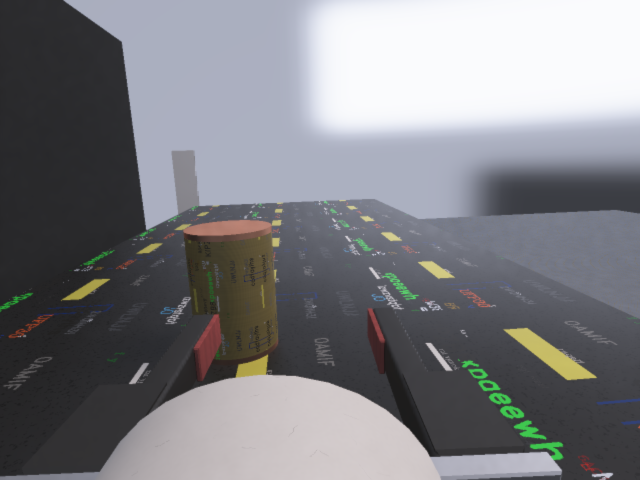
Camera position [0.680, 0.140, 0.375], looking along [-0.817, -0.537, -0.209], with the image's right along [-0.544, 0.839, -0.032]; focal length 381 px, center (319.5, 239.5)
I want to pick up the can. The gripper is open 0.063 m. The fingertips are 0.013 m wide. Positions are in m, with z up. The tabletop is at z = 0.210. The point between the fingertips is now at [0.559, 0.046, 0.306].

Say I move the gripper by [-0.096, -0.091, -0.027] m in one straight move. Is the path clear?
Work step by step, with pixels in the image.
Path of the gripper's tip: [294, 325] to [276, 286]
Height above the table: 0.096 m to 0.069 m
Nothing is in the way.
Answer: Yes

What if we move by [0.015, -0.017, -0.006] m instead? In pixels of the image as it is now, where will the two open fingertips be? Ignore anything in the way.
[166, 346] and [315, 340]

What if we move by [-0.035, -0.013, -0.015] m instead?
[255, 324] and [373, 319]

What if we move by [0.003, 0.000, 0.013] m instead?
[211, 301] and [363, 295]

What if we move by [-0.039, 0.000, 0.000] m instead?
[278, 298] and [400, 293]

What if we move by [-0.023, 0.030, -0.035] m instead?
[312, 395] and [450, 389]

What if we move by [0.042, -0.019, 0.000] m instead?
[97, 361] and [270, 354]

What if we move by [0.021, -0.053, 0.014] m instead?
[100, 293] and [240, 287]

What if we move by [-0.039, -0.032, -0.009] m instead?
[234, 303] and [346, 299]
